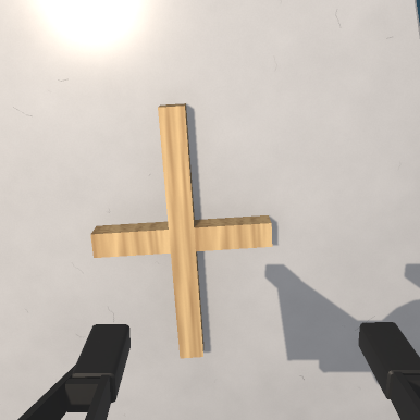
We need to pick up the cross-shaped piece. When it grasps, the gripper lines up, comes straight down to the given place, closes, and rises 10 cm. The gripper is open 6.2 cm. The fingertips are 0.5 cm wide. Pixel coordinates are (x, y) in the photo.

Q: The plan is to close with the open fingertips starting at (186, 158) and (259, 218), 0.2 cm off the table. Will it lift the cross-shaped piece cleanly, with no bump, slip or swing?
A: No
